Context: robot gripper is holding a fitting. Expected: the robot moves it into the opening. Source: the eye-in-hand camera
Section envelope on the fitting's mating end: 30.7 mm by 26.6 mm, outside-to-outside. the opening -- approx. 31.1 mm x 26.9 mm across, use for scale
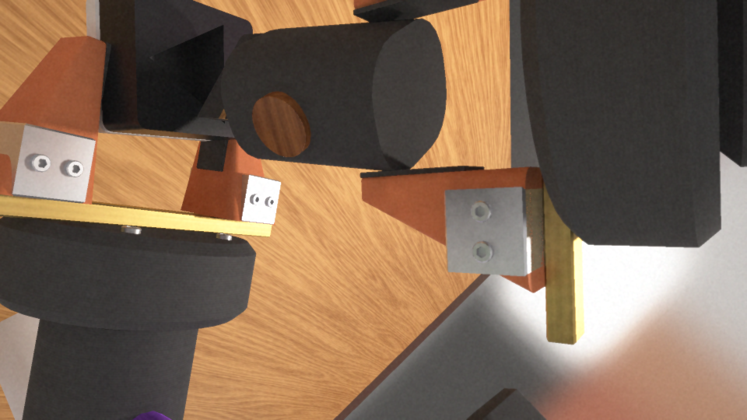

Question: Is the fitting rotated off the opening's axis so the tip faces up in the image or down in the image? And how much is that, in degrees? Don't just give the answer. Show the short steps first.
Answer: Tip at (237, 93)
50 mm back along its center line: (377, 95)
If it were straight, that would be at (378, 78)
The difference has a component of 17.0 px down in the image
At about 3.98 px/mm, that's 17.0 / 3.98 = 4.3 mm
Its tail end leans asin(4.3 / 50) = 5° that way, so its tip points up in the image
Final answer: Up, 5°
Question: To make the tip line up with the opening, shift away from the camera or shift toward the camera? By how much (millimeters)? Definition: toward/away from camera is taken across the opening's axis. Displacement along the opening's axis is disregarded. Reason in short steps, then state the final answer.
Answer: Tip at (237, 93), opening at (201, 69)
Gap along the axis ≈ 7.9 mm
Pushed straight in, it lands at (218, 95)
Its miss has a component of 11.3 px away from the camera
Scale that way ≈ 2.46 px/mm
Offset = 11.3 / 2.46 = 4.6 mm
Final answer: Toward, 4.6 mm
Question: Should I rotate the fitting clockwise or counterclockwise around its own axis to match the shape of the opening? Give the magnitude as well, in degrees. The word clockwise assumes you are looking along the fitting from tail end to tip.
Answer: Clockwise, 29°
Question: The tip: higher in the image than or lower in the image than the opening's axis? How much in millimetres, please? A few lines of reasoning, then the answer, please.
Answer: Tip at (237, 93), opening at (201, 69)
Gap along the axis ≈ 7.9 mm
Pushed straight in, it lands at (218, 95)
Its miss has a component of 28.5 px down in the image
Scale that way ≈ 3.38 px/mm
Offset = 28.5 / 3.38 = 8.4 mm
Final answer: Lower, 8.4 mm
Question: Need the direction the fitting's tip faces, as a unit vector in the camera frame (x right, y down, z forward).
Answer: [-0.86, -0.12, 0.50]
